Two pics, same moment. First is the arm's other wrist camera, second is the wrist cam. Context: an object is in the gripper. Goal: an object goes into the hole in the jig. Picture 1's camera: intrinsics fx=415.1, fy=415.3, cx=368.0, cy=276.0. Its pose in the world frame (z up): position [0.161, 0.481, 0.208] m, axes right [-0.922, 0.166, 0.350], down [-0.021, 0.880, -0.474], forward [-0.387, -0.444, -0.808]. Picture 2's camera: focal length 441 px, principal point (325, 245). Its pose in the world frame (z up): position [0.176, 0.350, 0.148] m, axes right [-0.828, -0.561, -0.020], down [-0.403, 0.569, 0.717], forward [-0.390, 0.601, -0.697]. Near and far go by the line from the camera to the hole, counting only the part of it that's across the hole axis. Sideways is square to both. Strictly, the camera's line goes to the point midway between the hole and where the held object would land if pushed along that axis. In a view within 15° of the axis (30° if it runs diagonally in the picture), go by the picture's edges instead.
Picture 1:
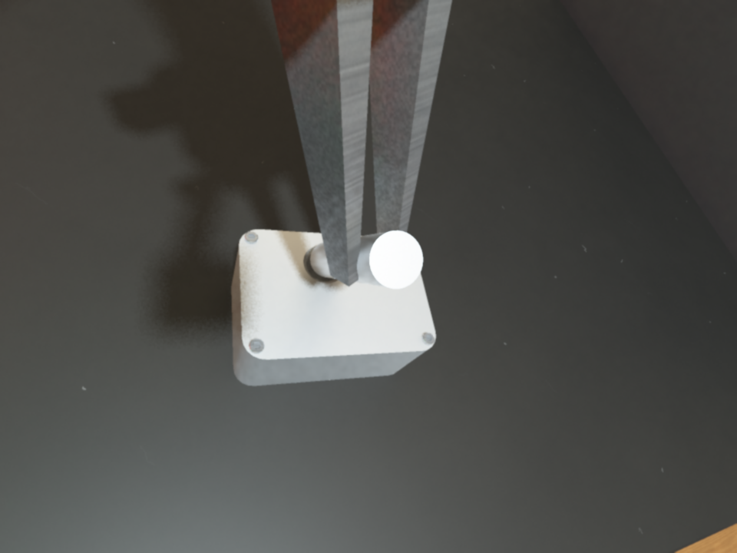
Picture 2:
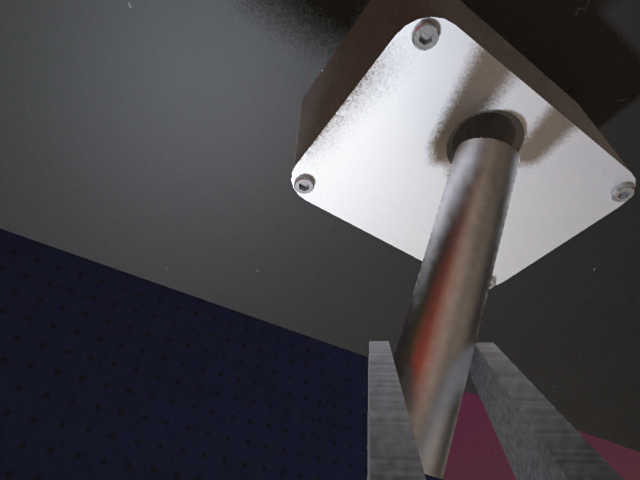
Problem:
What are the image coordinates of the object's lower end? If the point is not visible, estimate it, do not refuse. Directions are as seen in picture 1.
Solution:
(327, 259)
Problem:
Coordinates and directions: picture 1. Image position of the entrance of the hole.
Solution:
(324, 263)
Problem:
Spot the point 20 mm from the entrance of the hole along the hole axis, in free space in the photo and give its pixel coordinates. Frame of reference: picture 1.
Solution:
(336, 241)
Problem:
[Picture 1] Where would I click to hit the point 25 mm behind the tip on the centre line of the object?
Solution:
(343, 259)
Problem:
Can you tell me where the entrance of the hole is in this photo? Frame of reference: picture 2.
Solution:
(484, 143)
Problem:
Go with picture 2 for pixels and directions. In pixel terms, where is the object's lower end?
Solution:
(486, 157)
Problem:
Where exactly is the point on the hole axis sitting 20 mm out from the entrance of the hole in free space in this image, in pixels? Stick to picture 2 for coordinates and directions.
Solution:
(503, 188)
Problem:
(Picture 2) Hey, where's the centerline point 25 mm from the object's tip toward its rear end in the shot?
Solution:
(464, 238)
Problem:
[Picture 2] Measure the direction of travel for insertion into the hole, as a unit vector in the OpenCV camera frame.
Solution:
[0.02, -0.72, 0.70]
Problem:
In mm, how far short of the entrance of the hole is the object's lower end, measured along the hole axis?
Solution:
5.6 mm
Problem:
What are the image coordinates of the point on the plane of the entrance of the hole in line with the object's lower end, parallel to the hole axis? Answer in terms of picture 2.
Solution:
(482, 145)
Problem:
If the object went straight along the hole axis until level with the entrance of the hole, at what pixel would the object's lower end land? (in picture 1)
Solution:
(324, 265)
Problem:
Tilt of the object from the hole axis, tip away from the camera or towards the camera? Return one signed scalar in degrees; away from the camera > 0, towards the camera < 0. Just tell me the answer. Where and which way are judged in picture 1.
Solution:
28.1
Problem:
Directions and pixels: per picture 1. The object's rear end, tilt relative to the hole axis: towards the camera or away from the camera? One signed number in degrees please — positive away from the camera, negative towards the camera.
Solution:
-28.1
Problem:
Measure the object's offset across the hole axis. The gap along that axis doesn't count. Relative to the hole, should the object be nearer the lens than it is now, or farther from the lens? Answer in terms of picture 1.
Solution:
Farther
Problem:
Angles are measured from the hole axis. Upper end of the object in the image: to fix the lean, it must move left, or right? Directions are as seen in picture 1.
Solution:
left
